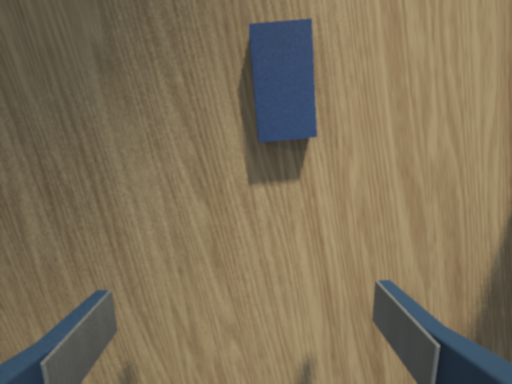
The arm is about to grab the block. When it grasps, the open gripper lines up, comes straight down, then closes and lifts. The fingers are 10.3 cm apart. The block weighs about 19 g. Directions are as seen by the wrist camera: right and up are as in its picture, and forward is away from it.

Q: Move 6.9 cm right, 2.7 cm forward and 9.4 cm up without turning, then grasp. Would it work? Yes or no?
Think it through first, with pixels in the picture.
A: Open fingertips: (283, 96) and (483, 94)
Their height above the table: 0.6 cm
Way in: a finger hits the block at (284, 73).
Answer: No
